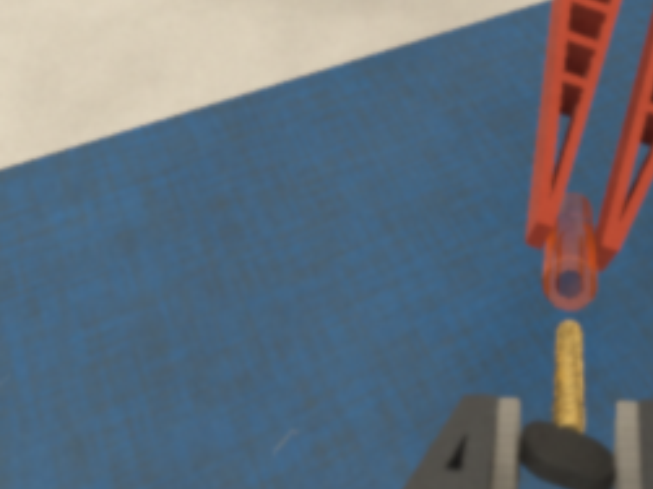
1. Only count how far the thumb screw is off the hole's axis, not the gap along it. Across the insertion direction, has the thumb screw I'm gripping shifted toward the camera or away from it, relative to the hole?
It has shifted away from the camera.

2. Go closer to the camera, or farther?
Closer.
